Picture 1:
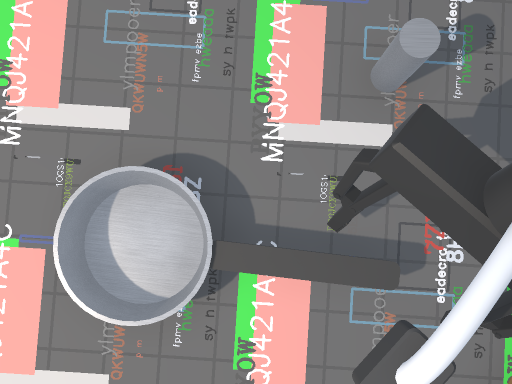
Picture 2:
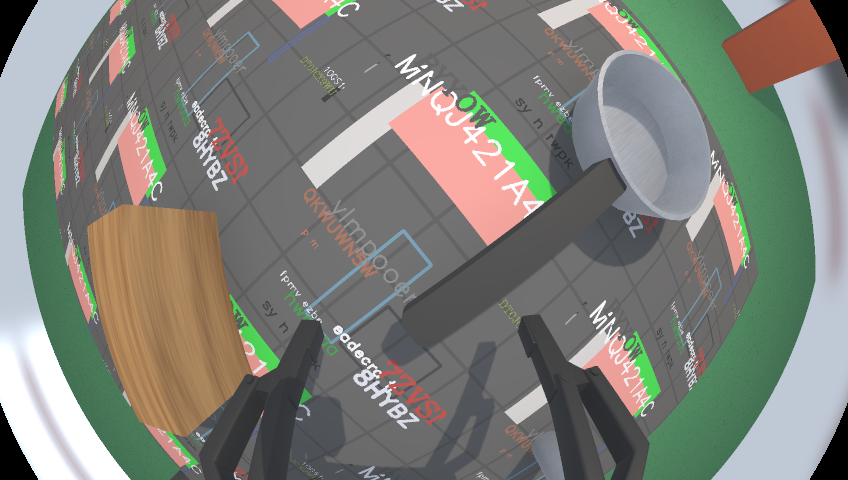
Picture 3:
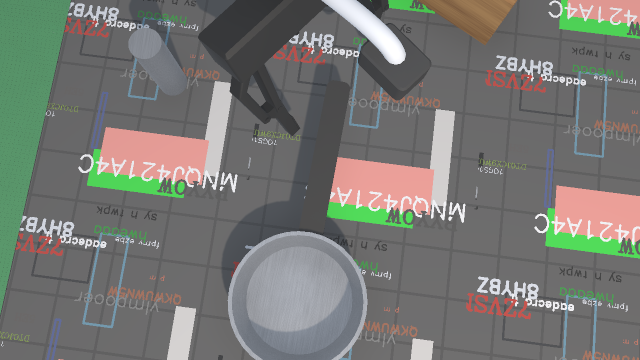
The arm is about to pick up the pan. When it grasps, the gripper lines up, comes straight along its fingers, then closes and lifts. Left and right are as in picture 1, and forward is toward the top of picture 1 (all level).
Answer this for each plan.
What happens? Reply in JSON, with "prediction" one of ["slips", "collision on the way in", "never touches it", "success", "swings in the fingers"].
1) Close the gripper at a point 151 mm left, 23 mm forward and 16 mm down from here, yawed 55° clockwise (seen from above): {"prediction": "success"}
